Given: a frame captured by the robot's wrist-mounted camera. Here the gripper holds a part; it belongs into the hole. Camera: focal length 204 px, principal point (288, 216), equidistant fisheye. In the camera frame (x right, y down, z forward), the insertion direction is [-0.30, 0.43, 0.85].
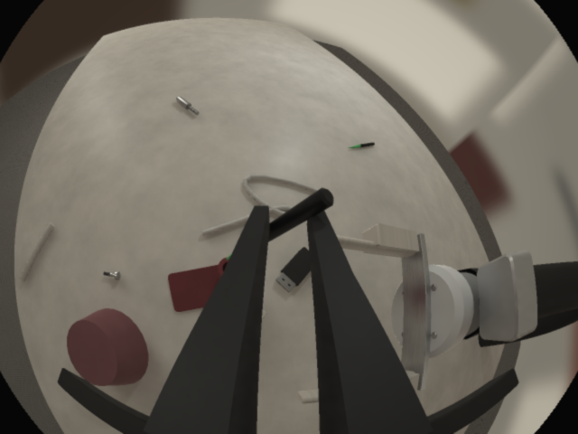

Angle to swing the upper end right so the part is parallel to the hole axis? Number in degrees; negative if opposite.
-20
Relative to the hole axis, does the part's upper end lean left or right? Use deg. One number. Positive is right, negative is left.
20
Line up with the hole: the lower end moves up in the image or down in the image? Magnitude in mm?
Up, 1 mm
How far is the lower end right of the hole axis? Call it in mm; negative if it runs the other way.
-3
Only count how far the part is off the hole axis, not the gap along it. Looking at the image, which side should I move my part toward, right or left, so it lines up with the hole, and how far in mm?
Right, 3 mm
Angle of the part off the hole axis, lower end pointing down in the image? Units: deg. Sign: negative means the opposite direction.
3
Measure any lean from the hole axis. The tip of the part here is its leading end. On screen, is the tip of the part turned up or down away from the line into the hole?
down
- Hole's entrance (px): (229, 268)
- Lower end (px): (227, 259)
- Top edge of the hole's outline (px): (230, 261)
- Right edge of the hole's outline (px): (236, 268)
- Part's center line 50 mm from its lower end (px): (267, 234)
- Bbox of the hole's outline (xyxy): [222, 261, 236, 275]
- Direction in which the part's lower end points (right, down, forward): [-0.62, 0.40, 0.68]
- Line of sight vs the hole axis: 11 degrees
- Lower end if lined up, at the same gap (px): (231, 258)
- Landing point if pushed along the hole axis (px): (226, 268)
